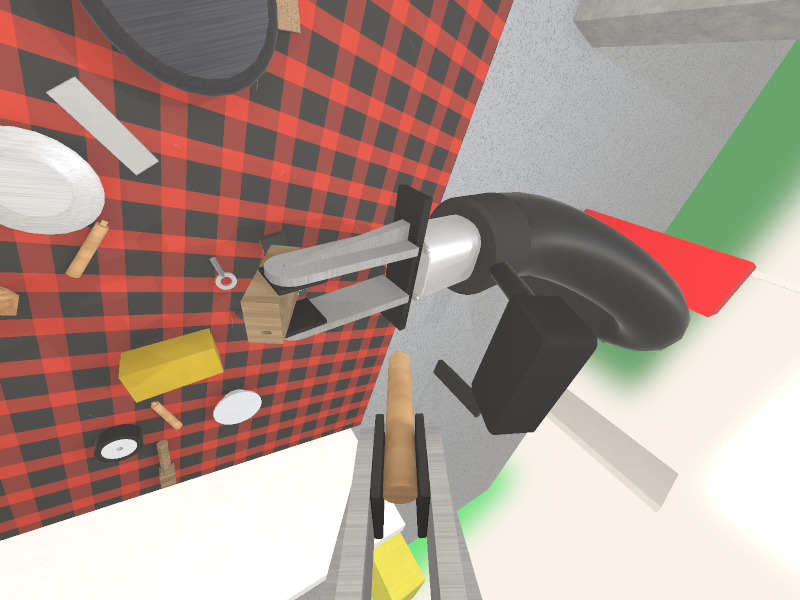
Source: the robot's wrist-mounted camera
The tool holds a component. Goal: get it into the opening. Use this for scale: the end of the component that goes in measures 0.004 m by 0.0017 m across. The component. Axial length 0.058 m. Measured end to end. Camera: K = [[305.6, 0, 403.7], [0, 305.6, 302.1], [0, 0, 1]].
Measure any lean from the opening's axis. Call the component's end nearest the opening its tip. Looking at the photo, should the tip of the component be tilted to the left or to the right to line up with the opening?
To the left.

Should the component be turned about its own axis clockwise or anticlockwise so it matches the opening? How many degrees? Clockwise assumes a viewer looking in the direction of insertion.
Hard to tell from this view: somewhere between 12.0° clockwise and 24.0° anticlockwise. A closer look or another angle would help.

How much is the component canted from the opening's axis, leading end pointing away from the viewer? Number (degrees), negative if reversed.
+5.1

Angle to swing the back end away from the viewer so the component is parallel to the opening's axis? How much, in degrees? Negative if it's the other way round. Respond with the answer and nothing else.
+5.1

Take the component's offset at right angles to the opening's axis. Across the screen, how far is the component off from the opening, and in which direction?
57.2 mm to the right

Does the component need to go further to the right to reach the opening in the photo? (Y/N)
N

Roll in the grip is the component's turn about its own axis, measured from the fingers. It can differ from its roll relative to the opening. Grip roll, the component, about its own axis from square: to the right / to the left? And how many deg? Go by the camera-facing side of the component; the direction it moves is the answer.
Hard to tell from this view: probably between 16.0° left and 19.0° right. A closer look or another angle would help.

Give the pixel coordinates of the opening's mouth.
(266,332)

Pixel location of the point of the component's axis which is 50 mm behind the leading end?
(400,466)

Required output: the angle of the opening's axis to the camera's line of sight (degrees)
45.4°

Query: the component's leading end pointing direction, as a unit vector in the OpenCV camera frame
[-0.02, -0.52, 0.85]

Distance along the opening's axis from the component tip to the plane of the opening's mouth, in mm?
13.7 mm

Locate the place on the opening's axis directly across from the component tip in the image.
(257,355)

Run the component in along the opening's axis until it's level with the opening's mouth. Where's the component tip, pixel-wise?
(396,331)

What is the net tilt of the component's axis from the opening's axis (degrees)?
7.7°
